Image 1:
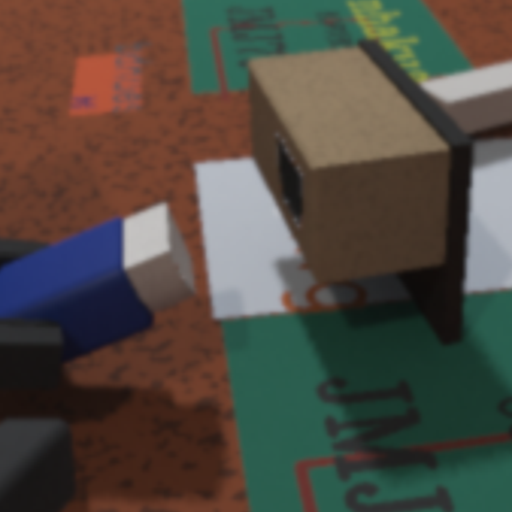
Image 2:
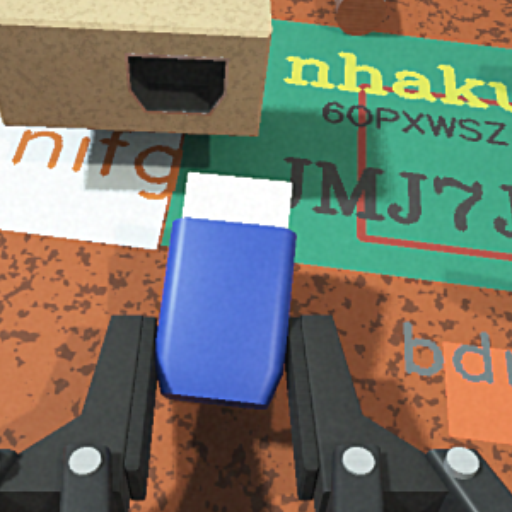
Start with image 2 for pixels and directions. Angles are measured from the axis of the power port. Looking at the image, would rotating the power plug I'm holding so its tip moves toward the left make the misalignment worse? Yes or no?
No

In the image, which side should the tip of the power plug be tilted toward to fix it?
Left

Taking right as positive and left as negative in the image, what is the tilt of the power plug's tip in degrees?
6°

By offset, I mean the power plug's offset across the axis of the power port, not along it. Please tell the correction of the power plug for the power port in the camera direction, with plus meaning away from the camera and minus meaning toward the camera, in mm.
-4.2 mm

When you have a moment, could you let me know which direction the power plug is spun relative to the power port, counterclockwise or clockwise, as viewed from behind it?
Counterclockwise

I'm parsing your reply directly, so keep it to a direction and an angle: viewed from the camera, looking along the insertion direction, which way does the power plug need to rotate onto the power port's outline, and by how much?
clockwise 3°

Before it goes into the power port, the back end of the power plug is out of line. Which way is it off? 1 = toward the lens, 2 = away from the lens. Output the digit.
2

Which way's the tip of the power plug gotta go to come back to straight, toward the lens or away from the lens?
Away

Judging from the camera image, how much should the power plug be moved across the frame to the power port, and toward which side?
13.3 mm toward the left

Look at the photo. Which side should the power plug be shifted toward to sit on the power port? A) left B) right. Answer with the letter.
A

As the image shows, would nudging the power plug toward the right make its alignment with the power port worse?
Yes
